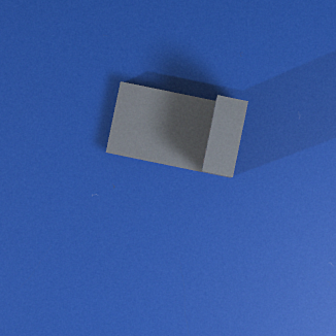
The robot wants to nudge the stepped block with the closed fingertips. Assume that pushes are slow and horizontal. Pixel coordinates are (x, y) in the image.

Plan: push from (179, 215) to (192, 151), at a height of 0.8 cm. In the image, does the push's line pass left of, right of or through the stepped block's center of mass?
Through it

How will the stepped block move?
It slides along with almost no turn.
